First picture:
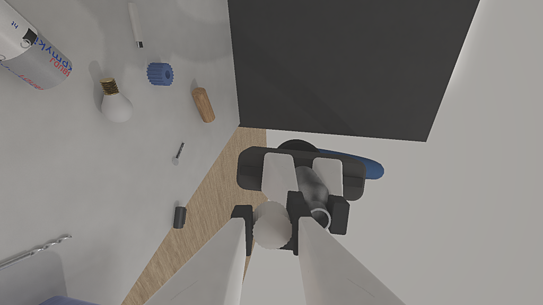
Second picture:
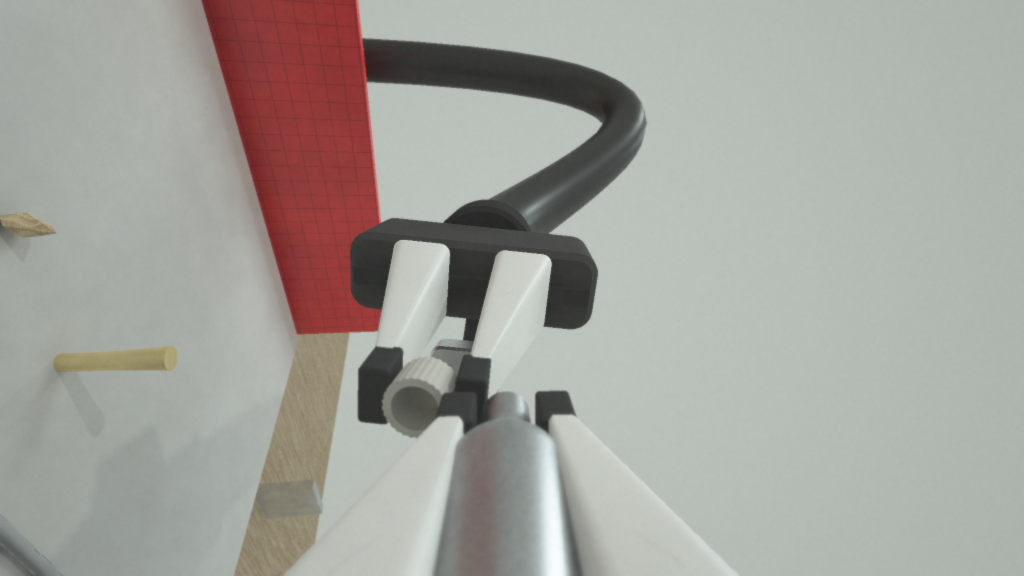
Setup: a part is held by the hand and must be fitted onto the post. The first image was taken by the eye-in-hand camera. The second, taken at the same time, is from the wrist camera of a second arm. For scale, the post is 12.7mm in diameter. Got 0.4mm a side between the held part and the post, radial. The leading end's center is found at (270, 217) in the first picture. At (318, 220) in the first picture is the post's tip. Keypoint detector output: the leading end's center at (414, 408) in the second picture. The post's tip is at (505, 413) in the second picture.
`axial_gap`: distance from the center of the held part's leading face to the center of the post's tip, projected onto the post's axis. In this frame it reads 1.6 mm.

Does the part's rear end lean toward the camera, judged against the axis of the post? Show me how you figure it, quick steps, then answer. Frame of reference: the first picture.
Leading end at (270, 217)
10 mm back along its center line: (272, 227)
If it were straight, that would be at (269, 225)
The difference has a component of 2.5 px away from the camera
At about 2.07 px/mm, that's 2.5 / 2.07 = 1.2 mm
Its rear end leans asin(1.2 / 10) = 7° that way, so its leading end points toward the camera
Answer: No

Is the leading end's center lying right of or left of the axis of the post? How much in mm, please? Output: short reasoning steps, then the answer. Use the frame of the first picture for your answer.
Leading end at (270, 217), post at (318, 220)
Gap along the axis ≈ 1.6 mm
Pushed straight on, it lands at (270, 216)
Its miss has a component of 47.1 px left
Scale that way ≈ 1.95 px/mm
Offset = 47.1 / 1.95 = 24.2 mm
Answer: Left, 24.2 mm

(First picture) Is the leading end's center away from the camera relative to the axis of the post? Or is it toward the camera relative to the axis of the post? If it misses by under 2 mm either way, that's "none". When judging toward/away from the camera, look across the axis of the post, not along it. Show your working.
Leading end at (270, 217), post at (318, 220)
Gap along the axis ≈ 1.6 mm
Pushed straight on, it lands at (270, 216)
Its miss has a component of 9.4 px toward the camera
Scale that way ≈ 1.89 px/mm
Offset = 9.4 / 1.89 = 5.0 mm
Answer: Toward

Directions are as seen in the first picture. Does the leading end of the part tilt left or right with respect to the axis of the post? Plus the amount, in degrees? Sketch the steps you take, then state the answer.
Leading end at (270, 217)
10 mm back along its center line: (272, 227)
If it were straight, that would be at (269, 225)
The difference has a component of 2.3 px right
At about 2.12 px/mm, that's 2.3 / 2.12 = 1.1 mm
Its rear end leans asin(1.1 / 10) = 6° that way, so its leading end points left
Answer: Left, 6°

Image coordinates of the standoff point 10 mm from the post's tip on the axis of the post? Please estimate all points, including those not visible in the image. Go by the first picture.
(321, 227)

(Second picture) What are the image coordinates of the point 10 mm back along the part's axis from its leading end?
(425, 391)

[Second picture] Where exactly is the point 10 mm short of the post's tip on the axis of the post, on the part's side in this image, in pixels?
(505, 397)

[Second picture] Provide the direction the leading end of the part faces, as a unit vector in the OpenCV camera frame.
[-0.12, 0.28, -0.95]

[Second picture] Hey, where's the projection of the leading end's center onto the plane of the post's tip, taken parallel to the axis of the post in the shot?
(413, 411)

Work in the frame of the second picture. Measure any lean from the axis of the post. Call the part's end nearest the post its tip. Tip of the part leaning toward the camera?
No

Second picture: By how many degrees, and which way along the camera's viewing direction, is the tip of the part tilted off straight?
7° away from the camera
